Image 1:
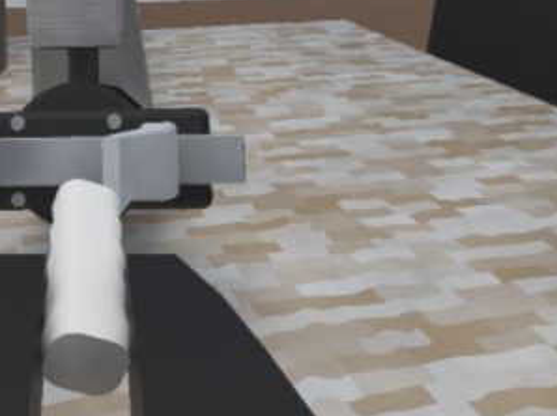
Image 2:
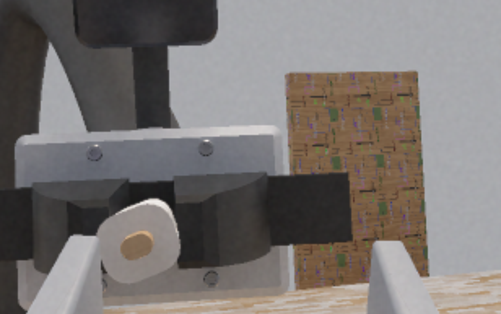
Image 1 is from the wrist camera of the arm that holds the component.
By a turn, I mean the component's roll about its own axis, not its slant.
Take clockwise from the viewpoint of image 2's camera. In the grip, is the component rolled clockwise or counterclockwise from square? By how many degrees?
19 deg counterclockwise
